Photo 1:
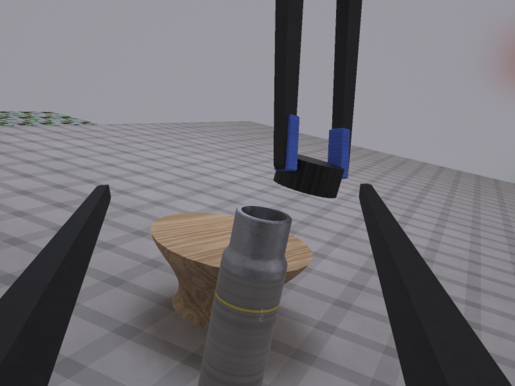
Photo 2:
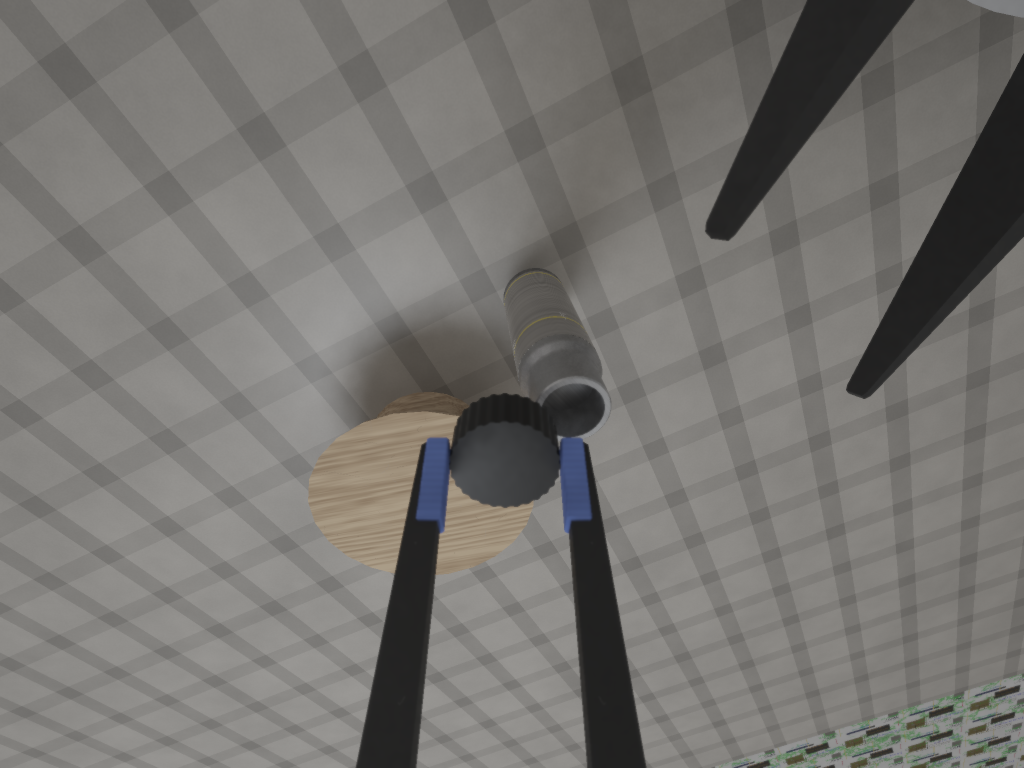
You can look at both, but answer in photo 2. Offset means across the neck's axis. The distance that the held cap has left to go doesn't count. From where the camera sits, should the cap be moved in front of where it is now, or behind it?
behind
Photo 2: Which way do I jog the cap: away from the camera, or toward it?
away
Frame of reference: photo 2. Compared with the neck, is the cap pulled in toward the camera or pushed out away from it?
Pulled in
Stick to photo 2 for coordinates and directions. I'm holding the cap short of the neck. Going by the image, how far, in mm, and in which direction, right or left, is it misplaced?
21.1 mm, left
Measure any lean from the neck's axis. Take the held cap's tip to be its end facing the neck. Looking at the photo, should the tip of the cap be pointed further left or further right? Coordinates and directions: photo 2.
It should be pointed further left.
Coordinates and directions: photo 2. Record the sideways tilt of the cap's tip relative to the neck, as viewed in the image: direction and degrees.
Right, 5°
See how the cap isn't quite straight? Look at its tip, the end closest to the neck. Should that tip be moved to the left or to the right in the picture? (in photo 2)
Left
